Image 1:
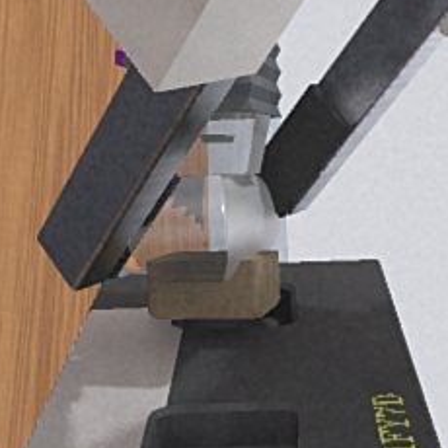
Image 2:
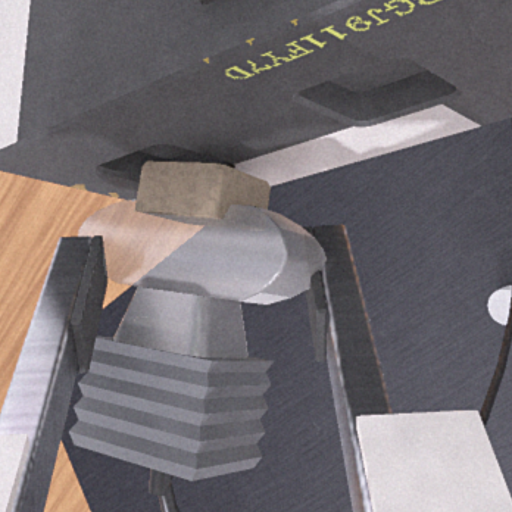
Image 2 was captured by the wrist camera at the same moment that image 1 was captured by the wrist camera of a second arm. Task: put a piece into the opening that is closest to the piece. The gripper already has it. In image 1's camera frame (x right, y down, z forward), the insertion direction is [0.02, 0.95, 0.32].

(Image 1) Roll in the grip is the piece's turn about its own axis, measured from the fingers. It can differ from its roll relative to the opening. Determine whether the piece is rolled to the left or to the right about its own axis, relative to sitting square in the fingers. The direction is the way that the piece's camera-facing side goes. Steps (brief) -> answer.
Across its tip, its midline runs from (165, 311) to (269, 310)
Square in the fingers, that would run from (180, 307) to (256, 314)
So it's rolled about 33° to the right
So: right
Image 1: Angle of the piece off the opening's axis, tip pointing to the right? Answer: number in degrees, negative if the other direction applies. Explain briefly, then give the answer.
Tip at (217, 310)
30 mm back along its center line: (210, 137)
If it were straight, that would be at (207, 141)
The difference has a component of 2.5 px to the right
At about 5.96 px/mm, that's 2.5 / 5.96 = 0.4 mm
Its rear end leans asin(0.4 / 30) = 1° that way, so its tip points to the left
So: -1
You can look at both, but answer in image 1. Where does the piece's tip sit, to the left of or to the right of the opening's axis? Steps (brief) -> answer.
Tip at (217, 310), opening at (235, 304)
Gap along the axis ≈ 2.5 mm
Pushed straight in, it lands at (217, 324)
Its miss has a component of 19.1 px to the left
Scale that way ≈ 5.58 px/mm
Offset = 19.1 / 5.58 = 3.4 mm
So: left
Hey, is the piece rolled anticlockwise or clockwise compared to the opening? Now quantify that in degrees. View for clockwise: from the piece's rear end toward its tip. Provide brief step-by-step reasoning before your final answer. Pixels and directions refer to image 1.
Across its tip, its midline runs from (165, 311) to (269, 310)
Matched to the opening, that would run from (163, 312) to (270, 308)
So it's rolled about 10° clockwise
So: 10° clockwise
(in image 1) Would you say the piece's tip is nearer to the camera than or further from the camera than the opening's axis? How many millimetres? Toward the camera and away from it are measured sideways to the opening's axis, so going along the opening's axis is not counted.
9.2 mm nearer
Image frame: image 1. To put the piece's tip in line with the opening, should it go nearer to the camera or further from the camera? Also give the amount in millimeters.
9.2 mm further
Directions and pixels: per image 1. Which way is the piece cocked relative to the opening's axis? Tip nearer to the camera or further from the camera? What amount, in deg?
13° nearer
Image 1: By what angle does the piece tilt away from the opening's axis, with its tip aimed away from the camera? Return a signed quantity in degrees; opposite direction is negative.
-13
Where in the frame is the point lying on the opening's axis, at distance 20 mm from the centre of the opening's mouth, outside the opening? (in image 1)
(230, 199)
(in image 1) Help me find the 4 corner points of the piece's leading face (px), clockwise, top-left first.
(149, 319), (179, 303), (278, 302), (259, 318)
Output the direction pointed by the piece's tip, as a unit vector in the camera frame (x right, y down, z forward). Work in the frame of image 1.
[0.03, 1.00, 0.09]
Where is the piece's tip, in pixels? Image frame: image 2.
(208, 172)
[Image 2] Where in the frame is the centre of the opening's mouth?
(165, 167)
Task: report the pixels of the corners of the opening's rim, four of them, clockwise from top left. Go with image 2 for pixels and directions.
(93, 169), (162, 143), (236, 166), (168, 188)
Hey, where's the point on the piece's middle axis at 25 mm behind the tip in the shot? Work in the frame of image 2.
(188, 301)
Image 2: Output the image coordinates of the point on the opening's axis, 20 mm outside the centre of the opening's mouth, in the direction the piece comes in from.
(164, 266)
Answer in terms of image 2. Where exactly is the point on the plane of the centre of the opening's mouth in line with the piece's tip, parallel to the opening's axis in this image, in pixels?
(208, 160)
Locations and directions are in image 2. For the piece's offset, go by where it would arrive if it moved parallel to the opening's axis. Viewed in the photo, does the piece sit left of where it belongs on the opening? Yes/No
No
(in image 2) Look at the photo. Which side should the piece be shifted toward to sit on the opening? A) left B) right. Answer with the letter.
A
